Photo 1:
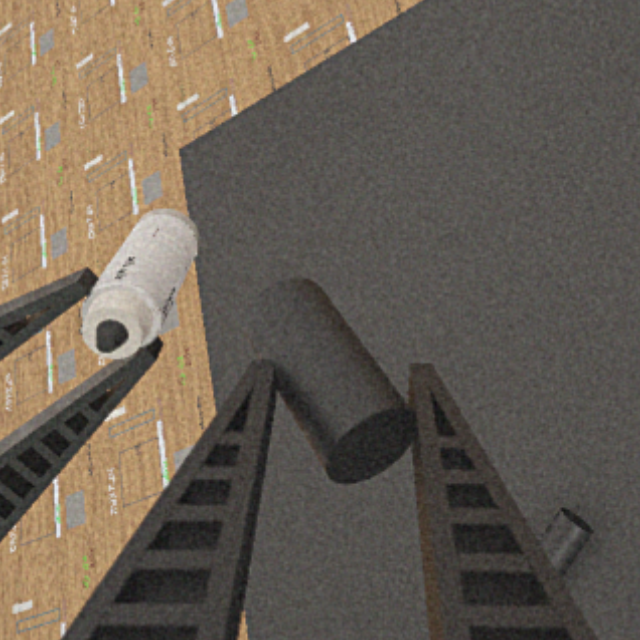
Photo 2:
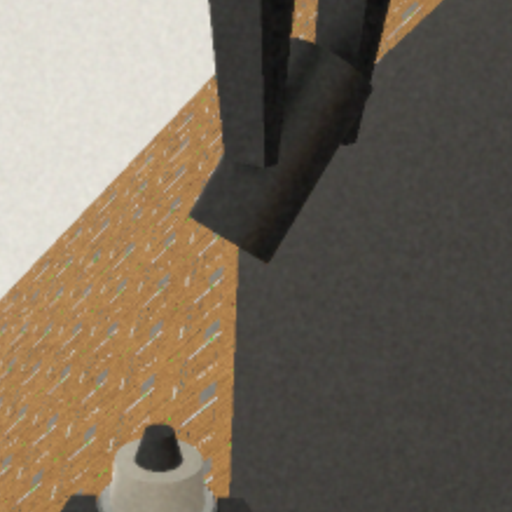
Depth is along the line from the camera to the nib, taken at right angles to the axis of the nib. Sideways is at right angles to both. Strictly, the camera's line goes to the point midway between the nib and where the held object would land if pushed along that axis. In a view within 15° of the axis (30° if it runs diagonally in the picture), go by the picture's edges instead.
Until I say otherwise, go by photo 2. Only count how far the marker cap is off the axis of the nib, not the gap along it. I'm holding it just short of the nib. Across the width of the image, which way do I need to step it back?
To the left.
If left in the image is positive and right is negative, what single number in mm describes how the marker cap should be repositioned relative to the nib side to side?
+9.8 mm
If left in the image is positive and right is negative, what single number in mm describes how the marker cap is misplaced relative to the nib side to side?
-9.8 mm
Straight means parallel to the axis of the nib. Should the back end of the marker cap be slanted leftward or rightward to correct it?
It should be slanted leftward.
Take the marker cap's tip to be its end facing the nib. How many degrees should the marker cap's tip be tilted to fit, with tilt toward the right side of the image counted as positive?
28°
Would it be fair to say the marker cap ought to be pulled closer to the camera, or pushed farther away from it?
pulled
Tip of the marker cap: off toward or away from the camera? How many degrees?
Toward, 16°
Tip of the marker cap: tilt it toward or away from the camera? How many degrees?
Away, 16°
